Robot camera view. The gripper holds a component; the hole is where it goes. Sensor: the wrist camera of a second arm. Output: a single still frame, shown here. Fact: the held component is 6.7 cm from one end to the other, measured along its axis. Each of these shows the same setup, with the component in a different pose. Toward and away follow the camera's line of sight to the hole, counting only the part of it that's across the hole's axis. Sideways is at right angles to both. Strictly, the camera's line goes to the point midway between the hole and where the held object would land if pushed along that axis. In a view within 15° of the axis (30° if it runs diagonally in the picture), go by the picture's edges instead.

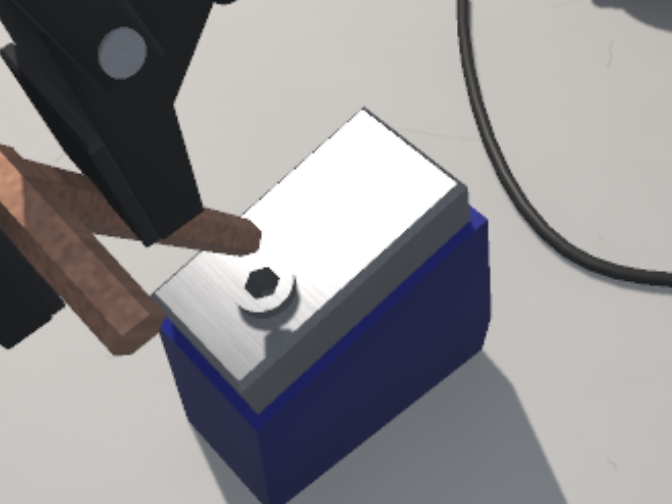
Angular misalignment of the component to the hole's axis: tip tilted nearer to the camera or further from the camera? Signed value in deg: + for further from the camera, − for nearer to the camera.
19

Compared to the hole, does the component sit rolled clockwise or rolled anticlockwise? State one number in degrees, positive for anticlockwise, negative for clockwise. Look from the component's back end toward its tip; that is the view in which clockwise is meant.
-3

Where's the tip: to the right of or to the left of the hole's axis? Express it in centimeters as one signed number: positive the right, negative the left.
0.17
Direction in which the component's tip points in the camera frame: [0.30, -0.10, 0.95]
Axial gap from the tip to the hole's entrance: 1.04 cm

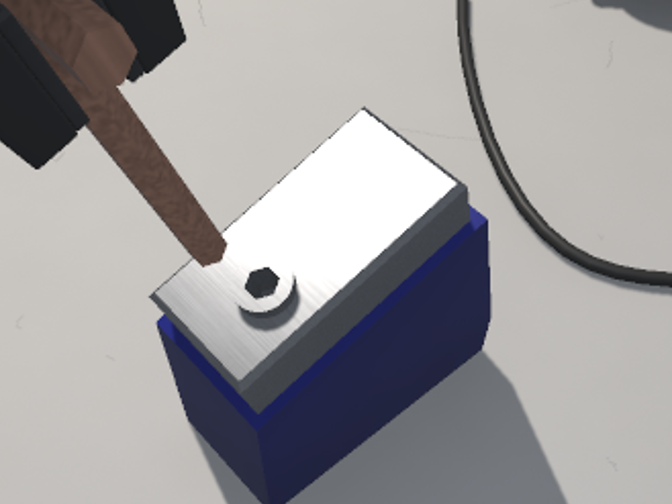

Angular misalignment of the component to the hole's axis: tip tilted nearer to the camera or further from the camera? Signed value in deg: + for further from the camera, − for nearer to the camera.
0

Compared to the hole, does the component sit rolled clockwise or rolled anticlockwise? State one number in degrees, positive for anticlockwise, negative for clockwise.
1

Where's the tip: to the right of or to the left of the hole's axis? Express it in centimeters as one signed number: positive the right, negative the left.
-0.49
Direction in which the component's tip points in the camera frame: [0.22, 0.32, 0.92]
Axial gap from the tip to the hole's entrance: 1.49 cm

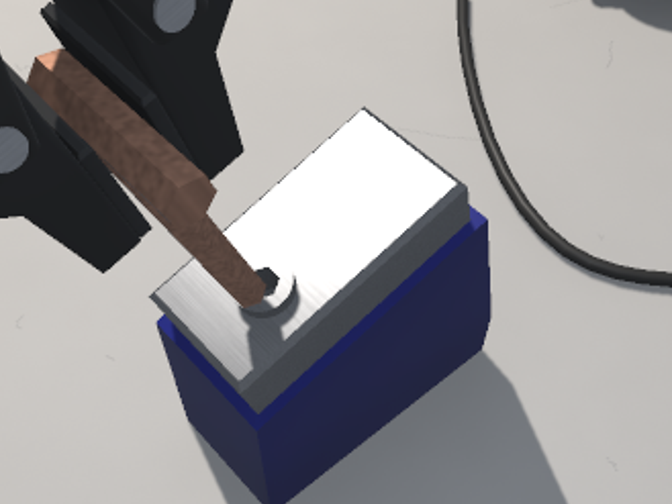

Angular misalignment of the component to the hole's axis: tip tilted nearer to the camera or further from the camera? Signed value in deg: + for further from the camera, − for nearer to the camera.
4

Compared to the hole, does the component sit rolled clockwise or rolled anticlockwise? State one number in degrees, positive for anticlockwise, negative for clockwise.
1

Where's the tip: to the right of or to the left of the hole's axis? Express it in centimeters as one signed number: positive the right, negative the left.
-0.29
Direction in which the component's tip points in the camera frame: [0.22, 0.24, 0.94]
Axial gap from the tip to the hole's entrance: 0.23 cm

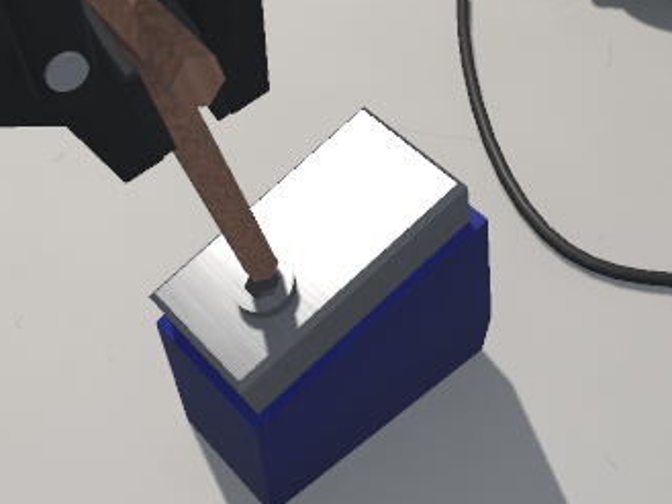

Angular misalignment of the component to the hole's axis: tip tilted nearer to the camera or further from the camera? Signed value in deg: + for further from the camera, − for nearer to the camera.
-4

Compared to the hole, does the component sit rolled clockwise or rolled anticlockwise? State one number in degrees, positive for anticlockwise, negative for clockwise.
-5

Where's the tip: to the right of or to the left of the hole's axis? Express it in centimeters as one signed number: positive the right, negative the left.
0.15
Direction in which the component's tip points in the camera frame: [0.22, 0.39, 0.89]
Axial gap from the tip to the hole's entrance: 0.11 cm

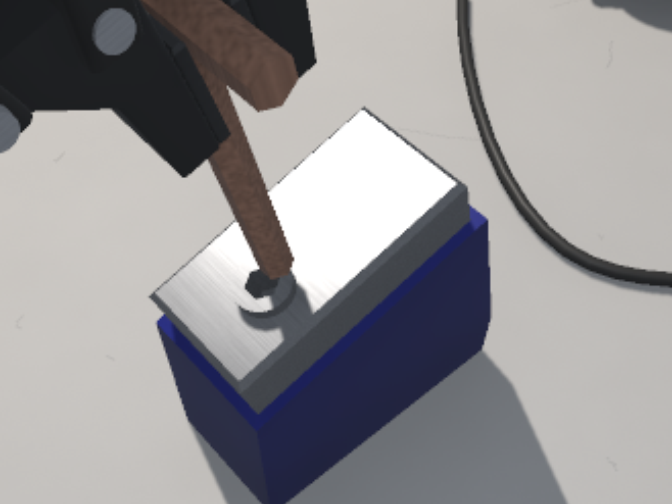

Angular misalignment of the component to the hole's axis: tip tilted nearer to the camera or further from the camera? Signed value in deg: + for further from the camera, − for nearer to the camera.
-1

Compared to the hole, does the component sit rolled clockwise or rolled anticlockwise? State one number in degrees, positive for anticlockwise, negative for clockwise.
0

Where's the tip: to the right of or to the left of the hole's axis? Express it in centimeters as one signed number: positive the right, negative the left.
0.42
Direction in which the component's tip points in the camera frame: [0.16, 0.37, 0.91]
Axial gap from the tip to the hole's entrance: 0.13 cm

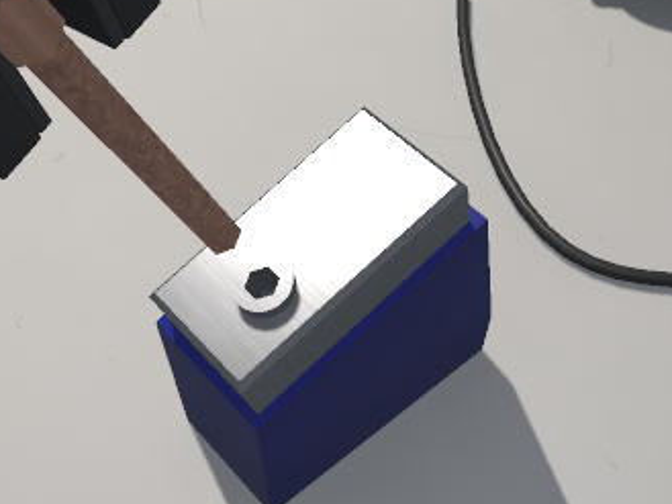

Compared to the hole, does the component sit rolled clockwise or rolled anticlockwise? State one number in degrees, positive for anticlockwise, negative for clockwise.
-2

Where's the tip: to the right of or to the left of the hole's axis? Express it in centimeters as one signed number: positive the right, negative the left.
-0.16
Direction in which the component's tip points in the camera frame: [0.33, 0.31, 0.89]
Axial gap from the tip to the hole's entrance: 1.98 cm

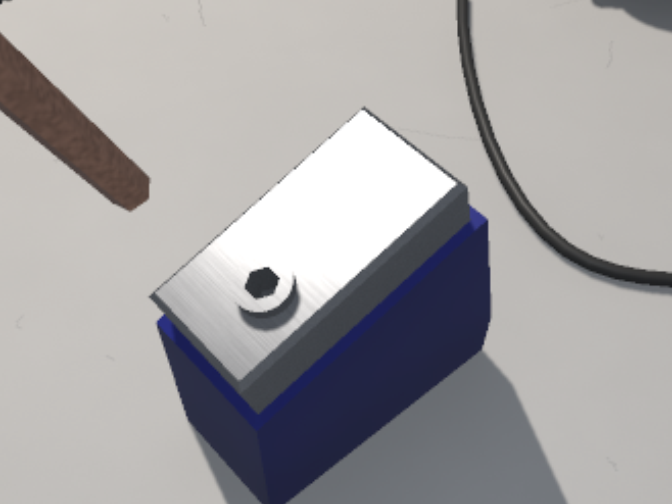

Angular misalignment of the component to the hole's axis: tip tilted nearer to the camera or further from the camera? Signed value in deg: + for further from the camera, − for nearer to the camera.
6

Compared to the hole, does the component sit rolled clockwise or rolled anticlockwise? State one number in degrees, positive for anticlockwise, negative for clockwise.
17

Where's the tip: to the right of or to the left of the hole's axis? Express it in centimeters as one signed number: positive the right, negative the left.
-0.97
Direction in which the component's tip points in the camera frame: [0.23, 0.19, 0.95]
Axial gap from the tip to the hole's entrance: 3.58 cm

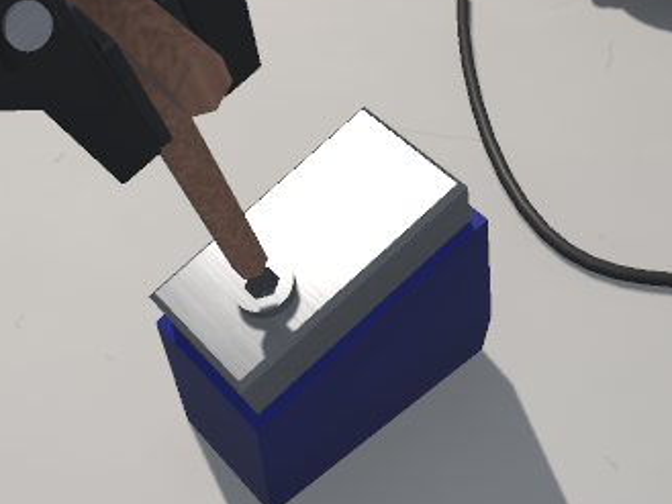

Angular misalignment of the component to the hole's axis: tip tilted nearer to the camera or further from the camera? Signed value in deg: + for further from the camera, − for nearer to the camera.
0

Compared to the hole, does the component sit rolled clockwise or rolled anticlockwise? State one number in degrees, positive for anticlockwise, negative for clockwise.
0

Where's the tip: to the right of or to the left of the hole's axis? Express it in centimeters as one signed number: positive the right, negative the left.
0.00
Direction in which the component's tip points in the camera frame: [0.19, 0.34, 0.92]
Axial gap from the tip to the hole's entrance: 0.73 cm
